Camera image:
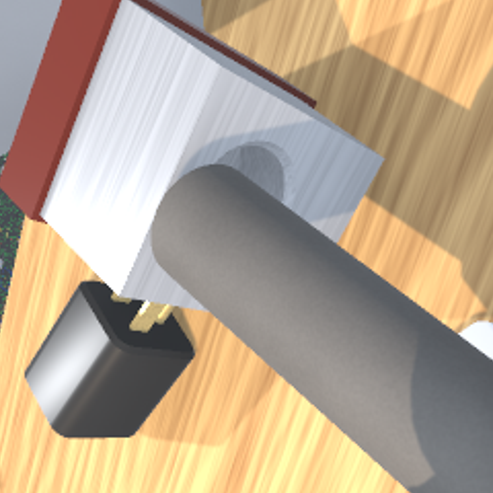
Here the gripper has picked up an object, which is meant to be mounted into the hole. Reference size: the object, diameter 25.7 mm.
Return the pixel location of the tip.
[204, 224]
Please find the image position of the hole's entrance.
[245, 205]
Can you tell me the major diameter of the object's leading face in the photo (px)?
124 px
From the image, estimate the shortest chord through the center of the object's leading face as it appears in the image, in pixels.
92 px
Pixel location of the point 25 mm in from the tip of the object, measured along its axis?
[280, 286]
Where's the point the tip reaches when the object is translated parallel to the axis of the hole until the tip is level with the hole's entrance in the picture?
[180, 203]
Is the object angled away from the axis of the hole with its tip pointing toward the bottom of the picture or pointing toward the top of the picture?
down
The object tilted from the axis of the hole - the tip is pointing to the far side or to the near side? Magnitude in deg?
far side, 1°
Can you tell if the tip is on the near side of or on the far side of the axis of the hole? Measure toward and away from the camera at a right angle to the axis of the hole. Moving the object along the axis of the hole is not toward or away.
near side
